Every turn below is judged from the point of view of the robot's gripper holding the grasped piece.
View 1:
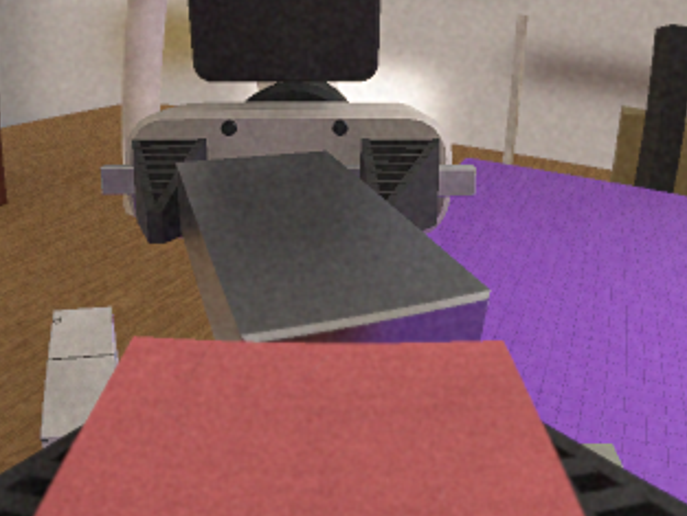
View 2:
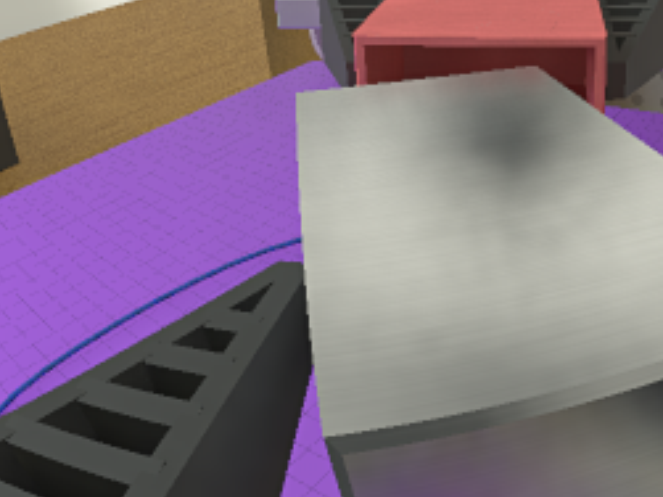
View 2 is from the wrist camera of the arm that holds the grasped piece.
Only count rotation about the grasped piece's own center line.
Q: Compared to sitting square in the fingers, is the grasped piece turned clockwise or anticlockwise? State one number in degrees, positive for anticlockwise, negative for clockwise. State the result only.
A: +2

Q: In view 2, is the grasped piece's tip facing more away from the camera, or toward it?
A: away

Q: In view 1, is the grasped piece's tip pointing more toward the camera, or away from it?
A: toward
